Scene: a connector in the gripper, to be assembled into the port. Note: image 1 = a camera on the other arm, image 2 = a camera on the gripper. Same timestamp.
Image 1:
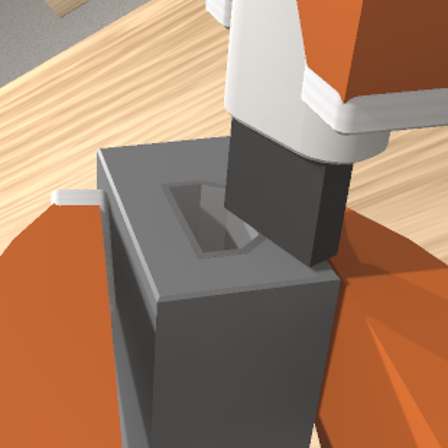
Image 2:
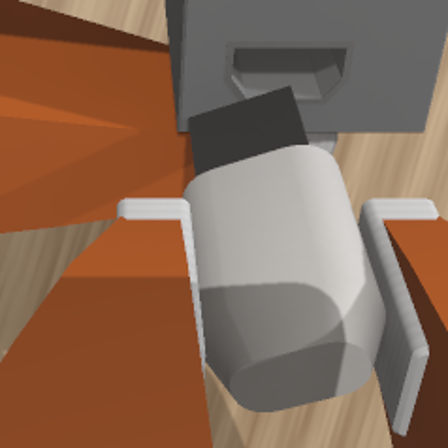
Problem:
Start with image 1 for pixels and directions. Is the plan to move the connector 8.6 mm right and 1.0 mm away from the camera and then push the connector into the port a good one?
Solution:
Not yet. That move goes the wrong way. Twist the connector 22° clockwise, as seen from its tail end. Shift the connector 8.6 mm left and 1.0 mm away from the camera. Then push it straight in.
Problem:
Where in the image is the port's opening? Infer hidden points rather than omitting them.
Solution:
(214, 214)
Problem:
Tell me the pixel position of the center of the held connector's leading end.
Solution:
(286, 227)
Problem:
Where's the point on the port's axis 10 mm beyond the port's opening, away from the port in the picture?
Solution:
(219, 144)
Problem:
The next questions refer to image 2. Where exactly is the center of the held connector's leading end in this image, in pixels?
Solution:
(246, 122)
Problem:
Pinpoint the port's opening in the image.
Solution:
(287, 73)
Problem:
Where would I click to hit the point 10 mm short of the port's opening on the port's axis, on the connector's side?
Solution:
(300, 118)
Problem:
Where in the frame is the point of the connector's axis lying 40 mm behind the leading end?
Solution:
(297, 364)
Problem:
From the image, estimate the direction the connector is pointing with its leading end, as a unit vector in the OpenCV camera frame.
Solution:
[0.00, -0.56, 0.83]
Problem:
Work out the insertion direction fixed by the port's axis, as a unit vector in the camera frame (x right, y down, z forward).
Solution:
[0.00, -0.56, 0.83]
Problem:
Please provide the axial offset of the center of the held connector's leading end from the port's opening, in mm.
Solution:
0.4 mm
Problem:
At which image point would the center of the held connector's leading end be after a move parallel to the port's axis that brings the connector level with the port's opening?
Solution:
(246, 120)
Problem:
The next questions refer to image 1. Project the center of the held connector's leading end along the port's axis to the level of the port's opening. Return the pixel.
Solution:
(285, 230)
